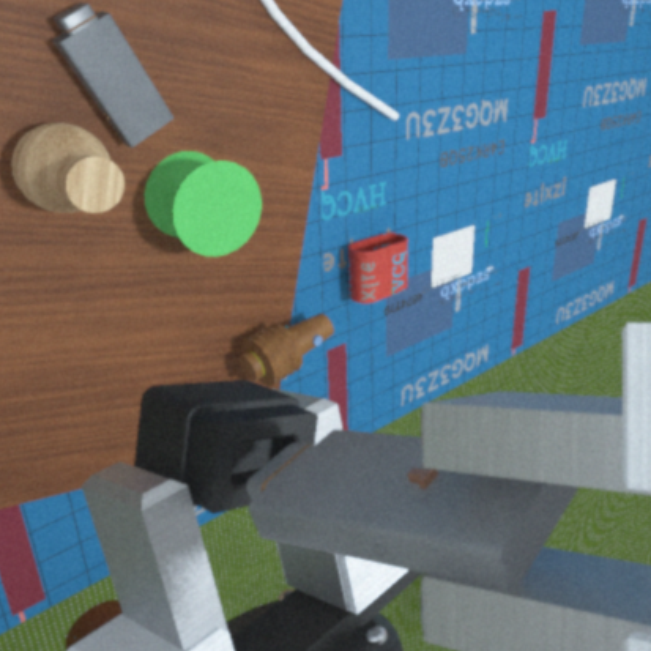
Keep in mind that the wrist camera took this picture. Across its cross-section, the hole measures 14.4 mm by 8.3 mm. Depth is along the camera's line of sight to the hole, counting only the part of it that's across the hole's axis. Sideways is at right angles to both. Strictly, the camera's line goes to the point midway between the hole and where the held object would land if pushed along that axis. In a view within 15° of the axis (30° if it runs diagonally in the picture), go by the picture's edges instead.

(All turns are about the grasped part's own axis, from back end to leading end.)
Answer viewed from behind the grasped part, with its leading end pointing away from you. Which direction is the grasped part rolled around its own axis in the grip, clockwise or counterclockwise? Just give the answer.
Counterclockwise
